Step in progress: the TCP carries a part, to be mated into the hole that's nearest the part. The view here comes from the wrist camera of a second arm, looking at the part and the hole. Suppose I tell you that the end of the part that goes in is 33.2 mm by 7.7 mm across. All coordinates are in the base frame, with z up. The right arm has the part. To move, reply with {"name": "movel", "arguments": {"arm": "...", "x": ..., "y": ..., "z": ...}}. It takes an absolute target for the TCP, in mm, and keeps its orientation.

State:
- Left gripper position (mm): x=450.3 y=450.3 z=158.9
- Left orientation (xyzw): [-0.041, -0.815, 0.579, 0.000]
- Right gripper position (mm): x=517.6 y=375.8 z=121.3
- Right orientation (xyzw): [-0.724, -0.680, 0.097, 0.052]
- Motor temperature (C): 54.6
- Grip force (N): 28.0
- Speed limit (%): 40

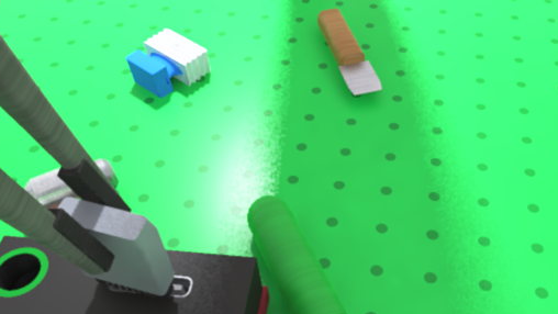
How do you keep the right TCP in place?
{"name": "movel", "arguments": {"arm": "right", "x": 517.6, "y": 375.8, "z": 121.3}}

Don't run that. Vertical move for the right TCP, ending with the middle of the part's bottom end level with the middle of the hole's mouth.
{"name": "movel", "arguments": {"arm": "right", "x": 517.6, "y": 375.8, "z": 119.8}}
